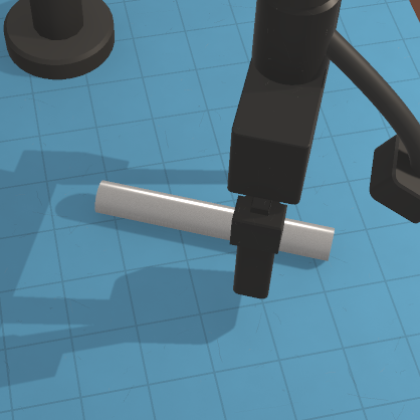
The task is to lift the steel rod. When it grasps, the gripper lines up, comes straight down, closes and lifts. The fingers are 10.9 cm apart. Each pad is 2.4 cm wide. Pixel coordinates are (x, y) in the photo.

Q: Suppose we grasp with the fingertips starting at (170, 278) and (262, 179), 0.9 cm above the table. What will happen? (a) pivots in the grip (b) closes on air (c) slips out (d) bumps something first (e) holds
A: c
